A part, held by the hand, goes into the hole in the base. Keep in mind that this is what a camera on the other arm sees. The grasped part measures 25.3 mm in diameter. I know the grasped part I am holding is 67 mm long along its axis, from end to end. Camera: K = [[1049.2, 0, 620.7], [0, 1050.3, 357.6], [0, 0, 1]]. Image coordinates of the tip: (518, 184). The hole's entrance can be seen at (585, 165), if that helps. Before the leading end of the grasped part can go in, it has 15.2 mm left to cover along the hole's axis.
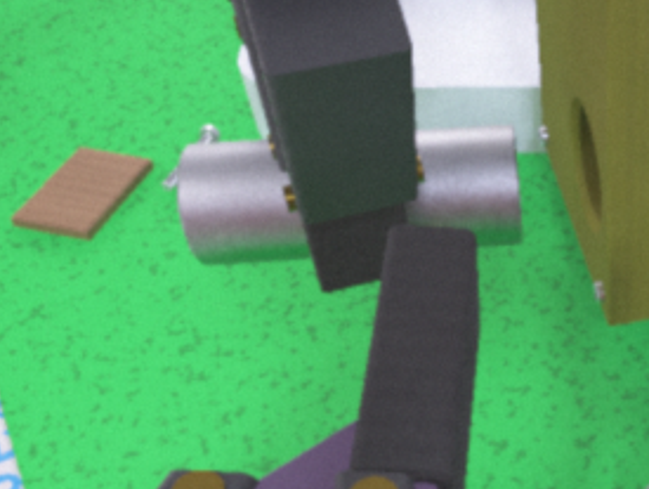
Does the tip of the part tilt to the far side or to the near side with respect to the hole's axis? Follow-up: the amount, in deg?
7.6° to the near side

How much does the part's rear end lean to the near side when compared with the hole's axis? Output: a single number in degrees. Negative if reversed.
-7.6

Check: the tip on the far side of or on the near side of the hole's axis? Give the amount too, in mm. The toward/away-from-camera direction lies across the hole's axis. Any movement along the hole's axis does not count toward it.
Can't tell exactly from this view: somewhere between 7.0 mm to the near side and 6.0 mm to the far side. A closer look or another angle would help.

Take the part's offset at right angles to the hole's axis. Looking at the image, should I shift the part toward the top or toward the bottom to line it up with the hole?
Shift it toward the top of the image.

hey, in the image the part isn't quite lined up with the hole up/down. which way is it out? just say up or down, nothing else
down

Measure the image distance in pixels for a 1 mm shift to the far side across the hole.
0.8

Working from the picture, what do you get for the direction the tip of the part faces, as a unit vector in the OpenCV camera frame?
[1.00, -0.08, 0.06]
